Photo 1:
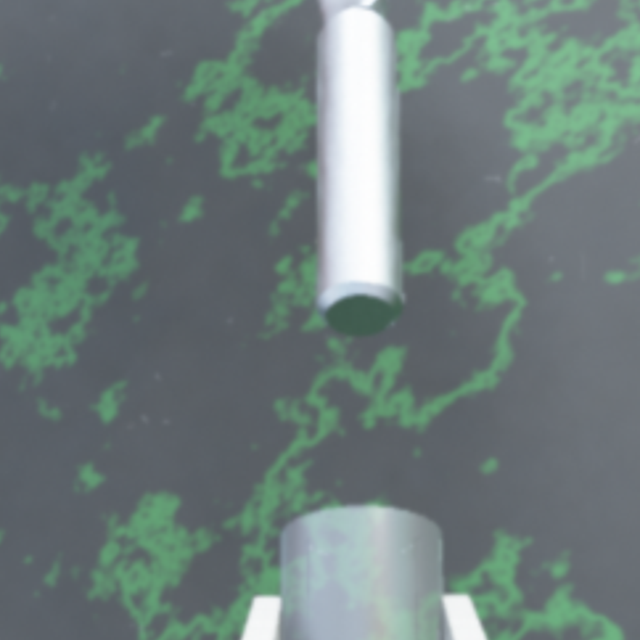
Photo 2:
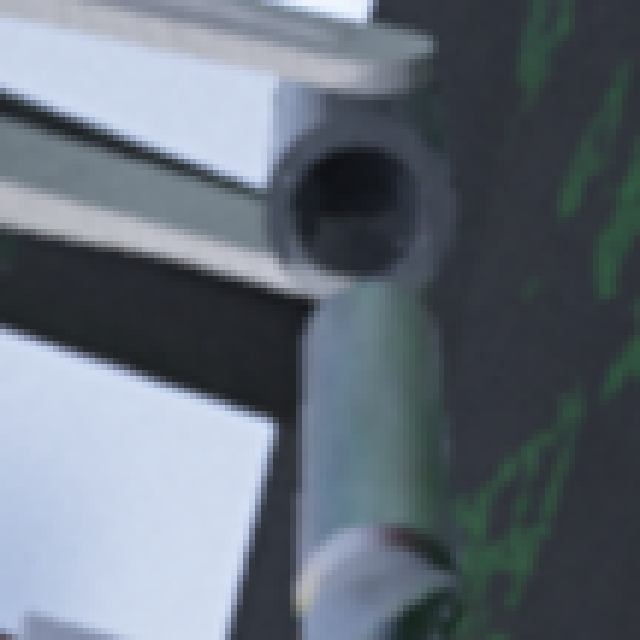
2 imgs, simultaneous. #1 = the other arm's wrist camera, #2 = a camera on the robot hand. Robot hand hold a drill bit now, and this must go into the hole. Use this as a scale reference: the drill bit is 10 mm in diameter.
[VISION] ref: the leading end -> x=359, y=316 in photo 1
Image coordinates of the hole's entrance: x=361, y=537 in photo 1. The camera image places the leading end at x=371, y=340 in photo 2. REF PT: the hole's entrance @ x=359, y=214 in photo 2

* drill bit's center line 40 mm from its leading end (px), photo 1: x=356, y=39
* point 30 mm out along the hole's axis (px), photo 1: x=358, y=291
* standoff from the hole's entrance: 27.3 mm
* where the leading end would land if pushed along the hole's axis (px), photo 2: x=367, y=215
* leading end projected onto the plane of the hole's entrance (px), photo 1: x=362, y=539

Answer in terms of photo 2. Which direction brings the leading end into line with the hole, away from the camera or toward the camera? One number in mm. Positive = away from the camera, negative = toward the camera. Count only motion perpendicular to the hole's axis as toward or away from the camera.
-0.1

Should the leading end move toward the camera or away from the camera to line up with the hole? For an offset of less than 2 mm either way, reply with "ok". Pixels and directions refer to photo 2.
ok

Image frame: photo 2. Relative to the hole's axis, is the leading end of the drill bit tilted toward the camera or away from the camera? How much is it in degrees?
0 deg
